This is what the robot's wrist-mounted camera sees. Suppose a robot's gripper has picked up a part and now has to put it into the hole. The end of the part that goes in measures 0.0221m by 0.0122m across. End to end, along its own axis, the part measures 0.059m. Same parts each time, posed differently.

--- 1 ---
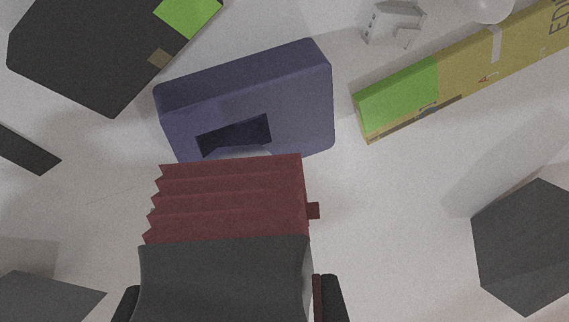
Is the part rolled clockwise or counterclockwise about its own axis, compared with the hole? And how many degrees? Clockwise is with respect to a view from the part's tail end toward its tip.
0°
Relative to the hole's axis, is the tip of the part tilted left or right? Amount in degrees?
19° right
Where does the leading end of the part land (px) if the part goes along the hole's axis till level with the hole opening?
(230, 126)
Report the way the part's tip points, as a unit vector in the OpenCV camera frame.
[-0.01, -0.76, 0.65]
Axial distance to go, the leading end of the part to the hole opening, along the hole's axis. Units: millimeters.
12 mm

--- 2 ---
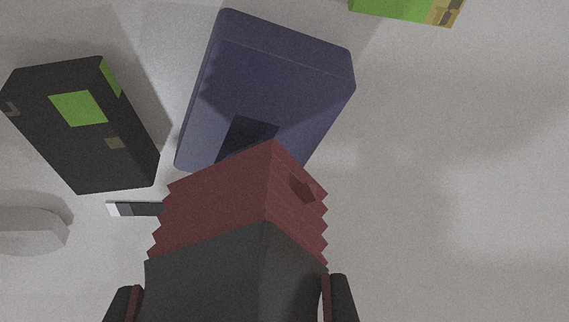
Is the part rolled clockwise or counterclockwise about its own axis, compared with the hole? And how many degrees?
33° clockwise
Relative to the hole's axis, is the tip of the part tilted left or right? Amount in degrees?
4° right
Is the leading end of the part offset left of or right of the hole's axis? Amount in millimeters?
2 mm right
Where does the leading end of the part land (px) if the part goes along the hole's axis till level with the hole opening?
(253, 139)
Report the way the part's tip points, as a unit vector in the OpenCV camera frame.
[0.06, -0.75, 0.66]
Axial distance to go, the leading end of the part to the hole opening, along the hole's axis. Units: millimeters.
6 mm

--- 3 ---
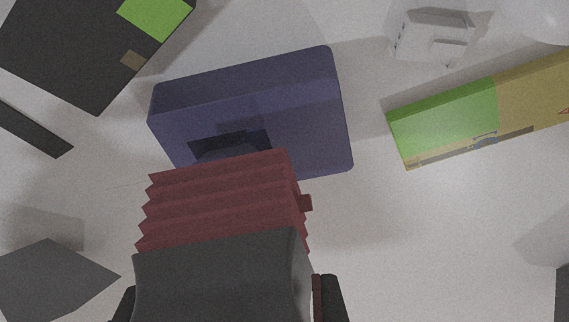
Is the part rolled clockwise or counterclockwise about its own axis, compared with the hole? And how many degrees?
0°
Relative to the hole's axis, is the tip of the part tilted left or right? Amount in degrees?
0°
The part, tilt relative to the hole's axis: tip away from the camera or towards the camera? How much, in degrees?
0°
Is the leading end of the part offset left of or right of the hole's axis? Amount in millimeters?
0 mm
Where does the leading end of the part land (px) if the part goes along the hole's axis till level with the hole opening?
(231, 149)
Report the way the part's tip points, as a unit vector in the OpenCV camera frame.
[-0.06, -0.75, 0.66]
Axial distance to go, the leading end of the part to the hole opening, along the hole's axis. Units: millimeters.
2 mm

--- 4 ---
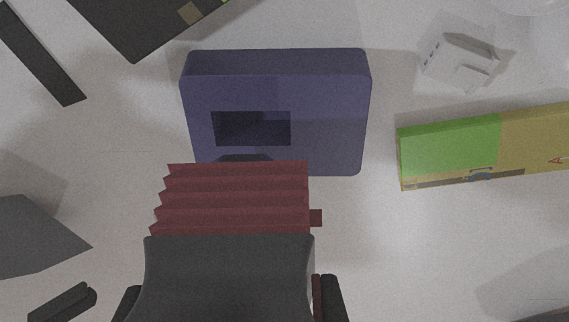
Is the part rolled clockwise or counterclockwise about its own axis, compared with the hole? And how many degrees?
1° counterclockwise
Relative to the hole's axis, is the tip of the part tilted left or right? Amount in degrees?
0°
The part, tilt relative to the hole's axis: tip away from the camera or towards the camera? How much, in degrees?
0°
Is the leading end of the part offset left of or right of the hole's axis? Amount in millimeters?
1 mm left
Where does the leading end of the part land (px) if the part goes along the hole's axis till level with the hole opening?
(247, 145)
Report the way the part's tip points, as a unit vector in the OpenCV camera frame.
[0.01, -0.69, 0.73]
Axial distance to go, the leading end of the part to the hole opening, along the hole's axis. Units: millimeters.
8 mm

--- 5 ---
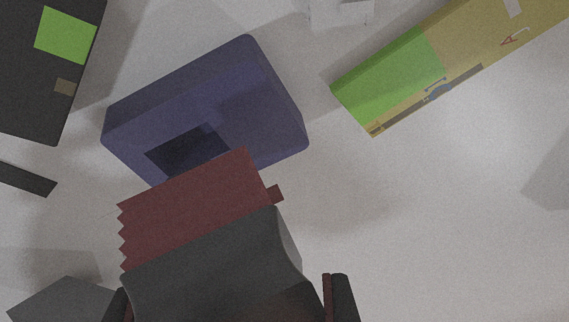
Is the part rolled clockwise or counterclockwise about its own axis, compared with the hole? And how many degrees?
10° clockwise
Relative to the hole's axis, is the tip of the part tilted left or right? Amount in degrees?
9° left
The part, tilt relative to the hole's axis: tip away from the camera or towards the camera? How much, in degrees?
7° away
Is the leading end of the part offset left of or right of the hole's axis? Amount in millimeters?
2 mm right
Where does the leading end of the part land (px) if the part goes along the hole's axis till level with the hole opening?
(193, 153)
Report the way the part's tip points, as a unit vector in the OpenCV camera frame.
[-0.32, -0.60, 0.74]
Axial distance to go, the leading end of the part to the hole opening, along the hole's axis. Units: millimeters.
10 mm

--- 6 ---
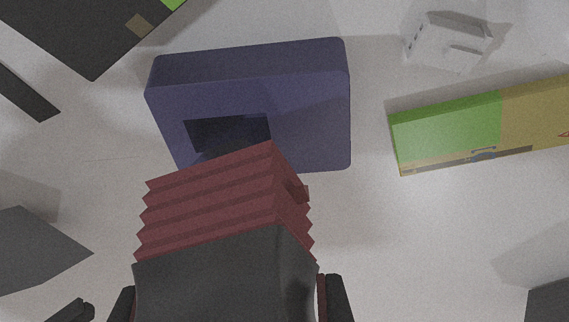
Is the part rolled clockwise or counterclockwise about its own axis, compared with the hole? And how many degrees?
16° counterclockwise
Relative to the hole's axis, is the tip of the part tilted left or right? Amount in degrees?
4° left
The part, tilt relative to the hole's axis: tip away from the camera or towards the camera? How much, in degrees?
2° towards
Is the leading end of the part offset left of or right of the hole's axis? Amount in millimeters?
1 mm right
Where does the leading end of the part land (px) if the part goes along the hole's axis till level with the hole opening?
(230, 144)
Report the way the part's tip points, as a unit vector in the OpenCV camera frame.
[-0.06, -0.78, 0.62]
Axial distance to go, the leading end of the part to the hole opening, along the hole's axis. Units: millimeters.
2 mm

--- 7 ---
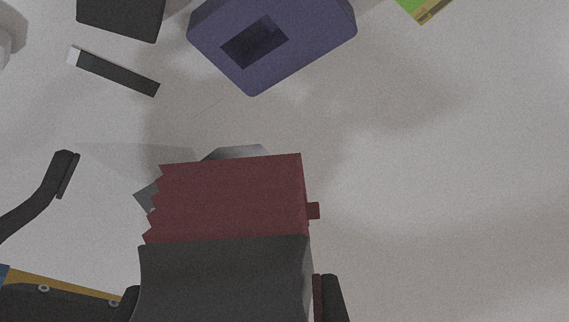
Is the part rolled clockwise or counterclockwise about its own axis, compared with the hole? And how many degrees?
30° clockwise
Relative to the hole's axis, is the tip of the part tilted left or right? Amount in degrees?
0°
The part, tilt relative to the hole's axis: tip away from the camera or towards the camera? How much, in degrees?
0°
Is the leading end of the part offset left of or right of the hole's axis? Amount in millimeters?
2 mm left
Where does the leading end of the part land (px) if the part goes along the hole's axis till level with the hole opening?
(250, 39)
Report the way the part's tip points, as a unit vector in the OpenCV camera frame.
[-0.01, -0.76, 0.65]
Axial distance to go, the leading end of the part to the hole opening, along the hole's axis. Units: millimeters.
59 mm

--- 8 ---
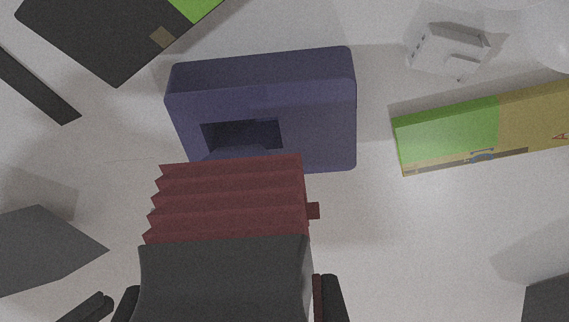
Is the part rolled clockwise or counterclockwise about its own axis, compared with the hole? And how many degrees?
0°
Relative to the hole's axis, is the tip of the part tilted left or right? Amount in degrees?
0°
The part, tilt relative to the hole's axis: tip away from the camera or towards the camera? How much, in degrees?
0°
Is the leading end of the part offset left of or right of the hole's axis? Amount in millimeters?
0 mm
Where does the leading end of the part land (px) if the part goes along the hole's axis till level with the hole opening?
(242, 136)
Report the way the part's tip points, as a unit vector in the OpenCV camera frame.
[-0.01, -0.76, 0.65]
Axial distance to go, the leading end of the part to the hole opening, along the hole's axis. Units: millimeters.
7 mm
